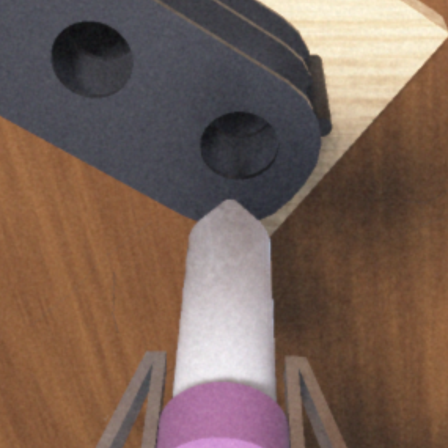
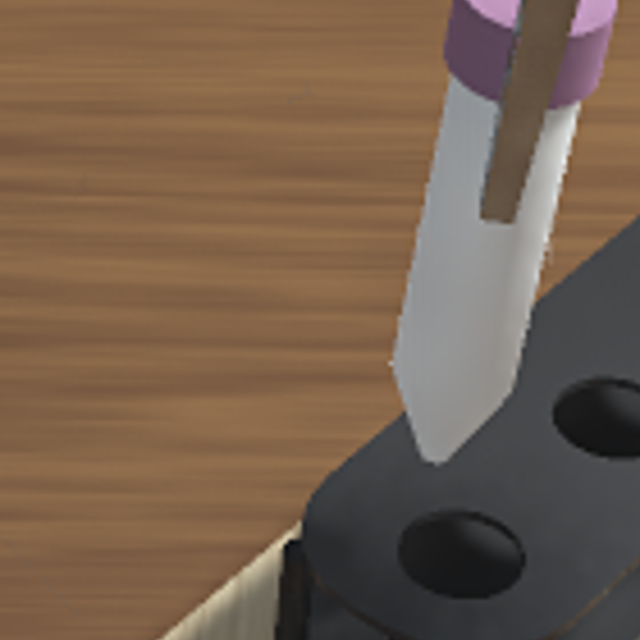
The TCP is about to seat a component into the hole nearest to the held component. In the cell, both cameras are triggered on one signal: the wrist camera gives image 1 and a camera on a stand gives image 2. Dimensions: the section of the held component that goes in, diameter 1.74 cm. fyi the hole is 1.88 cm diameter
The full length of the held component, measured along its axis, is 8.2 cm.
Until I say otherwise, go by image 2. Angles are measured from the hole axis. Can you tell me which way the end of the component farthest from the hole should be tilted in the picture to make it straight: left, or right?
Left

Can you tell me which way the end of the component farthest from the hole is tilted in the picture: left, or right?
Right

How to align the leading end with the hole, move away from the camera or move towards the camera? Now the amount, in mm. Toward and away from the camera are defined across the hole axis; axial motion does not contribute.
Towards, 1.6 mm

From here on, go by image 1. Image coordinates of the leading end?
[230, 207]

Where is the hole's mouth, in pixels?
[239, 146]

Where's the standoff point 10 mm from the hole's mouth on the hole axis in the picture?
[238, 169]

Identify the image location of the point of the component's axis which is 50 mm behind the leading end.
[225, 349]

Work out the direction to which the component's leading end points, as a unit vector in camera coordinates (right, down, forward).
[0.08, -0.57, 0.82]

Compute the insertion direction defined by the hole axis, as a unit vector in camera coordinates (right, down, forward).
[0.07, -0.63, 0.78]

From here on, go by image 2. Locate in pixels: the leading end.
[434, 452]

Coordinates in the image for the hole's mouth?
[461, 554]

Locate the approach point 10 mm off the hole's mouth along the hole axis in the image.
[467, 503]

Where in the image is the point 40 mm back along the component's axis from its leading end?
[482, 237]

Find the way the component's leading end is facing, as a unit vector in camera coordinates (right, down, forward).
[-0.10, 0.79, 0.60]

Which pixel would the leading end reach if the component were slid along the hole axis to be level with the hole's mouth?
[424, 541]

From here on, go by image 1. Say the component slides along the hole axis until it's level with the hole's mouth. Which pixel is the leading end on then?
[231, 166]

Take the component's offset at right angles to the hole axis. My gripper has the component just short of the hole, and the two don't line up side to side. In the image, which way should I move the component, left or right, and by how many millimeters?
Right, 1.8 mm

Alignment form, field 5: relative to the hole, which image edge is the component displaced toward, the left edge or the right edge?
Left edge
